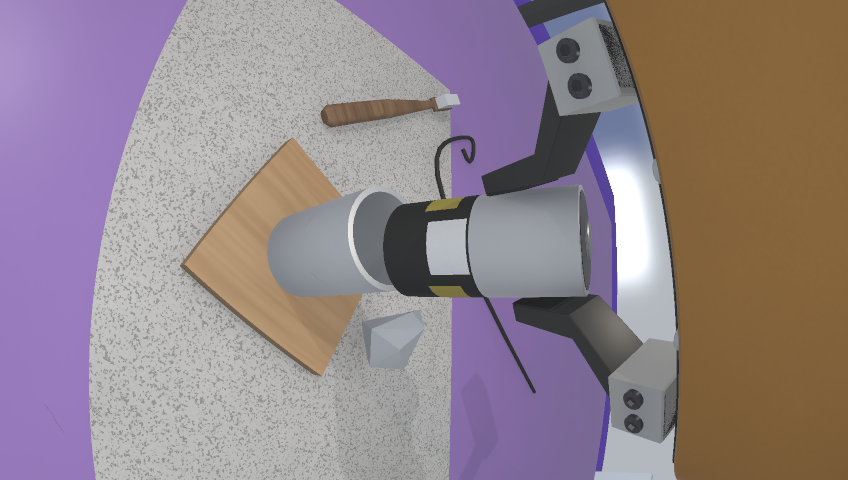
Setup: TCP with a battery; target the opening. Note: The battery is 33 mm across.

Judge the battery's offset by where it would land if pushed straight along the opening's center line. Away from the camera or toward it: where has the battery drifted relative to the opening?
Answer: Away from it
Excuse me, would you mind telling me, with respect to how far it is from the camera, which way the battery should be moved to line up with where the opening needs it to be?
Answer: Nearer the camera
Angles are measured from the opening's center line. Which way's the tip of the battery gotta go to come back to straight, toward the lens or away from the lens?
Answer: Away
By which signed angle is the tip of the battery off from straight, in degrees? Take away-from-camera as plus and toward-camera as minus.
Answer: -7°
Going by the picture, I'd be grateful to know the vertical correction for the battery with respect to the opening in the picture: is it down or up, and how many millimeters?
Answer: Up, 6 mm
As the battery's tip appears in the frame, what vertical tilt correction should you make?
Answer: Tip tilted down
